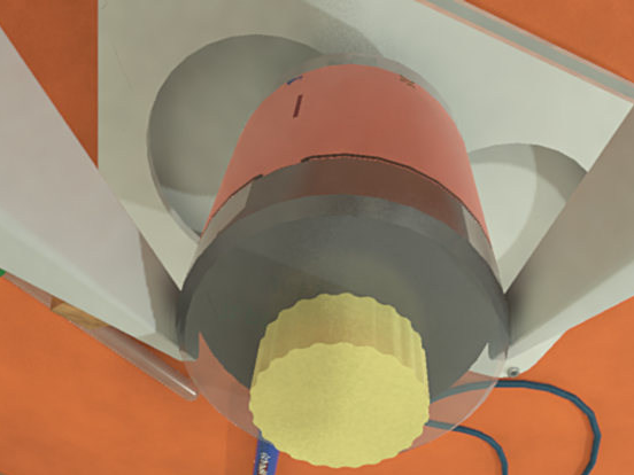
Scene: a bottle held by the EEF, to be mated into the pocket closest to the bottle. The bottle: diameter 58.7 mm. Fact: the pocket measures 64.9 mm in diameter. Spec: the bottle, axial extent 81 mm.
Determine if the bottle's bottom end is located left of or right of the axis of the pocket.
right
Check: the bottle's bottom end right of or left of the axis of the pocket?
right
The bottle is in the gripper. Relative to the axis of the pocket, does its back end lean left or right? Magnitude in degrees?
2 degrees left
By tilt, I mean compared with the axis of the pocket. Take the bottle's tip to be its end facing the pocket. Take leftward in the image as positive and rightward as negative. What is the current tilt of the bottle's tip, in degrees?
-2°
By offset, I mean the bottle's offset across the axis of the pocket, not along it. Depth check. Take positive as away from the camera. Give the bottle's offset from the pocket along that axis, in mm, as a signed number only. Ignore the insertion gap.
-5
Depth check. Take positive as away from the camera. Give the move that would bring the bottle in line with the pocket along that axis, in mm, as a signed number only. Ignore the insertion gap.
+5
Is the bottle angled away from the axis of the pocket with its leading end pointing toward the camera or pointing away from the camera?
away
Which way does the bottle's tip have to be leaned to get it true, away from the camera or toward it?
Toward
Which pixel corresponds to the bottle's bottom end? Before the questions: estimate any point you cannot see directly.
[351, 185]
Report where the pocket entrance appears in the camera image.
[271, 176]
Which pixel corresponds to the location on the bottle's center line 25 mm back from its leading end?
[348, 234]
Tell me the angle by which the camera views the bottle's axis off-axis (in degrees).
24
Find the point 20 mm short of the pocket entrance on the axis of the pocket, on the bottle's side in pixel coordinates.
[265, 219]
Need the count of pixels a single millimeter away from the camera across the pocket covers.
3.6
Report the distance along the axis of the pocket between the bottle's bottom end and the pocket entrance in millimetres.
8 mm
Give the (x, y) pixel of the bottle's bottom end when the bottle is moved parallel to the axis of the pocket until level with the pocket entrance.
[351, 168]
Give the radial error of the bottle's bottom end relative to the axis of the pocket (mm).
22
